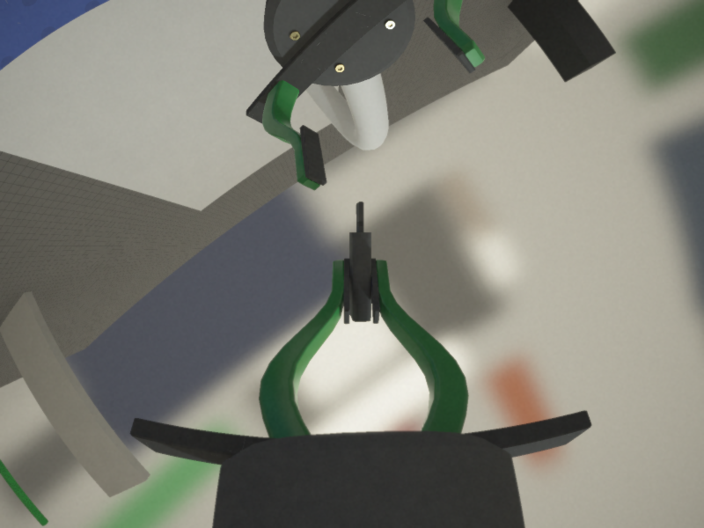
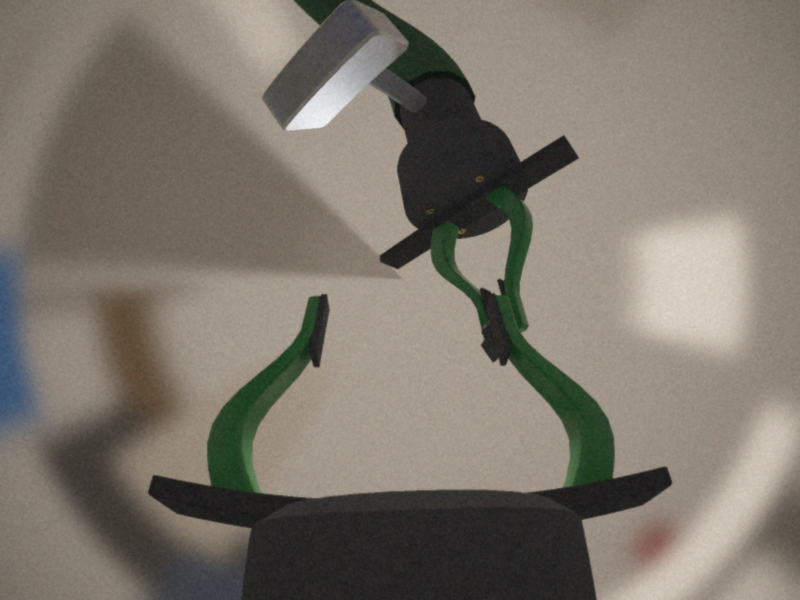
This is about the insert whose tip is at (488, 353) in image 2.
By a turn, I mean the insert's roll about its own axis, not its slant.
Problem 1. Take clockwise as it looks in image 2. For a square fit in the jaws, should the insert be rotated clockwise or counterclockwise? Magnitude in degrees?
6 degrees clockwise
